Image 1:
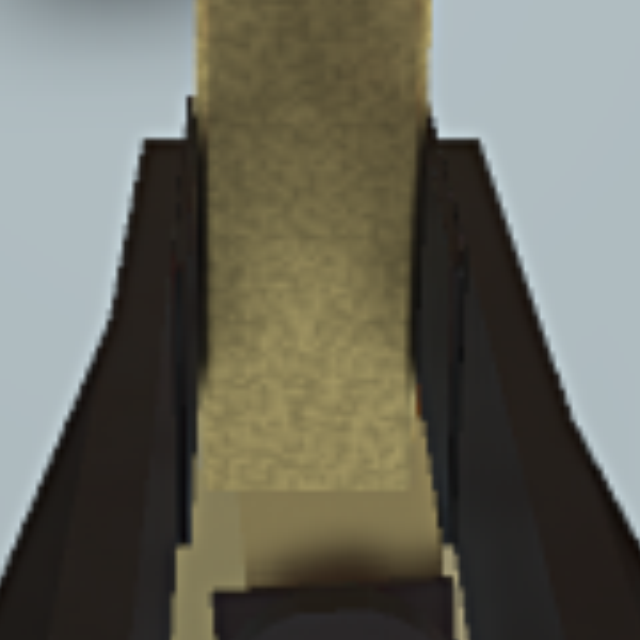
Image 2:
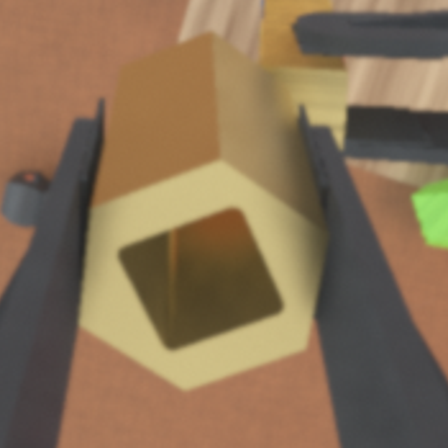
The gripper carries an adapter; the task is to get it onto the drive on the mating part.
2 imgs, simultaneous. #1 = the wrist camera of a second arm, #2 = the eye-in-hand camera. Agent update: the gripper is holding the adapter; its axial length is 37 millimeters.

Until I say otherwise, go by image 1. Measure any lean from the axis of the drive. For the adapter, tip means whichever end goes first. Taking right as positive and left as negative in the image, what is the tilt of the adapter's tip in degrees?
-4°

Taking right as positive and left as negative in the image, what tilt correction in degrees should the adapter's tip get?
4°

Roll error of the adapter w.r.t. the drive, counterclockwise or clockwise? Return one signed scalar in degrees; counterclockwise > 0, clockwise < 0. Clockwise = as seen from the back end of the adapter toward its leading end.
25

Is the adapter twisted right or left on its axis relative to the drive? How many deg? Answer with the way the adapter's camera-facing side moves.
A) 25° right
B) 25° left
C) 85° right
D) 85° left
B

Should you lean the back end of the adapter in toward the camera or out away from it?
away

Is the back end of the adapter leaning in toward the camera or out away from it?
toward

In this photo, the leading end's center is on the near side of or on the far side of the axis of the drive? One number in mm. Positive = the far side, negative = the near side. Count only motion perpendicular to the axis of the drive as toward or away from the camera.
13.9

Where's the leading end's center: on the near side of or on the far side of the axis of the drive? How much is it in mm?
13.9 mm to the far side

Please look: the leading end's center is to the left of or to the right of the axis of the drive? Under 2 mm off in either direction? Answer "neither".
neither
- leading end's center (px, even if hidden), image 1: (313, 336)
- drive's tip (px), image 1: (305, 422)
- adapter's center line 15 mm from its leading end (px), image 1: (326, 519)
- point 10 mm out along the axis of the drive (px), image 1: (303, 548)
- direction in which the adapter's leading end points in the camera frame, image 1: [-0.07, -0.96, -0.29]
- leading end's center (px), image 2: (198, 119)
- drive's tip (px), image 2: (299, 111)
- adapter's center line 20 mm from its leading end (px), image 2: (200, 191)
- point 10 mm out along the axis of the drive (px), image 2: (301, 138)
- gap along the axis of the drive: 3.4 mm
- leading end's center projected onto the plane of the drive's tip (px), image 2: (200, 111)
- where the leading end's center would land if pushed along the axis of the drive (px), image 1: (314, 295)

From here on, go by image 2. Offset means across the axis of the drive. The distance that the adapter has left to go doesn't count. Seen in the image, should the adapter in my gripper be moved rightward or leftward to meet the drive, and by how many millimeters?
Rightward, 13.8 mm

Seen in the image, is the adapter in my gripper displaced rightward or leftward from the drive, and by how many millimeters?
Leftward, 13.8 mm
